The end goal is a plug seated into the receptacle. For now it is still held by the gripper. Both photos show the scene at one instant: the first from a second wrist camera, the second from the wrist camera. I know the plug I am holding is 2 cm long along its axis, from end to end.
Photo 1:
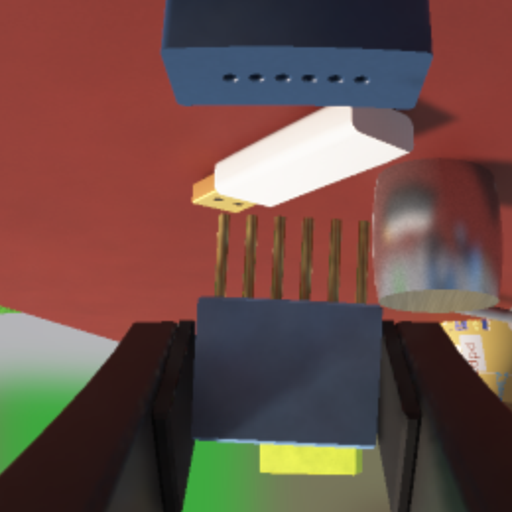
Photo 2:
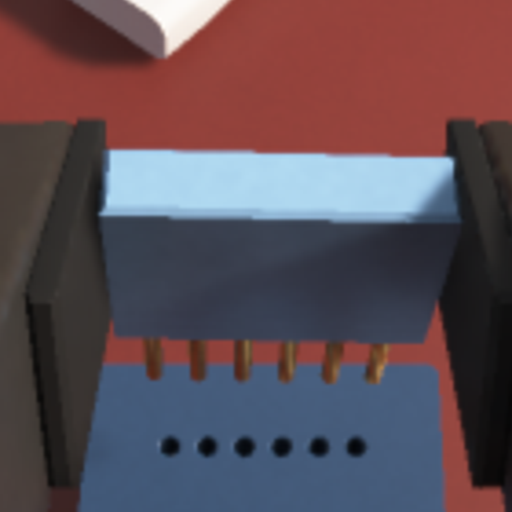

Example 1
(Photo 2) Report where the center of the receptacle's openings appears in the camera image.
[262, 446]
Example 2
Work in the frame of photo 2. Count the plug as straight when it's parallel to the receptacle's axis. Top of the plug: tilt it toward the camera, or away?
Toward
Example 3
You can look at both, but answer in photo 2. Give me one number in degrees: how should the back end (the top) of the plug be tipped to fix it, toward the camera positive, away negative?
+5°
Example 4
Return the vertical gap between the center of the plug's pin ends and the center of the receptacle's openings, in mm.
14.5
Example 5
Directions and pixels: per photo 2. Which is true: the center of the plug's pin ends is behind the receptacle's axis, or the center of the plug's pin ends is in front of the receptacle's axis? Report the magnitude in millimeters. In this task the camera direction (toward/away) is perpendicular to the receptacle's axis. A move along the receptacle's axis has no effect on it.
0.0 mm
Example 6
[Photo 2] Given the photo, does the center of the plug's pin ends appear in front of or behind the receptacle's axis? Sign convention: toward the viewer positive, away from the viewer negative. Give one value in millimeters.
0.0
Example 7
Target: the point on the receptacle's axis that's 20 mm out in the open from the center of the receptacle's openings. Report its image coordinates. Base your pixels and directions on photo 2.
[264, 340]
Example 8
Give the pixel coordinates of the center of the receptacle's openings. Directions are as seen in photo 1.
[296, 78]
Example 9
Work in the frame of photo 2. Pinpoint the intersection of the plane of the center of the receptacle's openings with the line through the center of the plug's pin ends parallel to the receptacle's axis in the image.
[262, 446]
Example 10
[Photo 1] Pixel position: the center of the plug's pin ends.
[294, 217]
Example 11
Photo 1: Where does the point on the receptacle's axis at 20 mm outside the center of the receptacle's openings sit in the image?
[293, 276]
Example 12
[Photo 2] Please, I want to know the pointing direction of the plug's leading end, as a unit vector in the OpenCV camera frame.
[-0.05, 0.50, 0.87]
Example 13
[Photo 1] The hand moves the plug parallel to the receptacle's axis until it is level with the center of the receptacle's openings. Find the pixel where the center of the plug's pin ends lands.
[296, 78]
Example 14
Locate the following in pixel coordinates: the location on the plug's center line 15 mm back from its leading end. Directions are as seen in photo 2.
[276, 243]
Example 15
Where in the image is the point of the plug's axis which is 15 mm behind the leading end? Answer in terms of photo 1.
[286, 382]
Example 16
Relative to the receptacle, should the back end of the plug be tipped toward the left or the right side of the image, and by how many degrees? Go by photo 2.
Toward the left side, 2 degrees
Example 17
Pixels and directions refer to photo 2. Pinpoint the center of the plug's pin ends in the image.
[263, 375]
